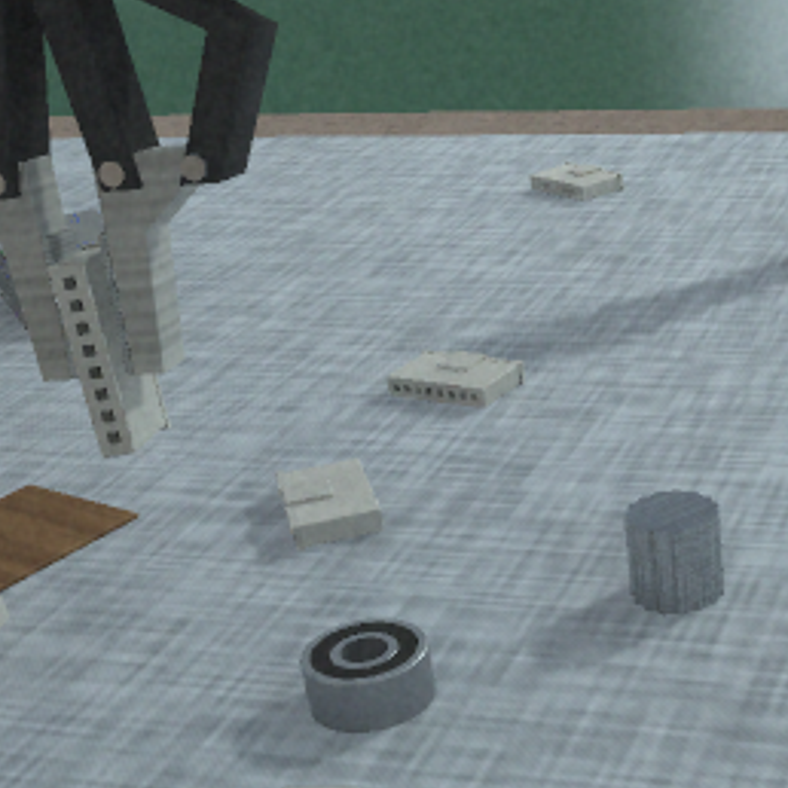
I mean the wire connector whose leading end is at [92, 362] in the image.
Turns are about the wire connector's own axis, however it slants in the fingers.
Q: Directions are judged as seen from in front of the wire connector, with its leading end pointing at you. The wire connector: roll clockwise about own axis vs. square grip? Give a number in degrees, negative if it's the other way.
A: -4
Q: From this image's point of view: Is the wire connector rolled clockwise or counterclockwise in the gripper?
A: counterclockwise
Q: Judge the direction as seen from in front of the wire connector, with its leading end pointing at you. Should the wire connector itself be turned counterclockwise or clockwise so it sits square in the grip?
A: clockwise
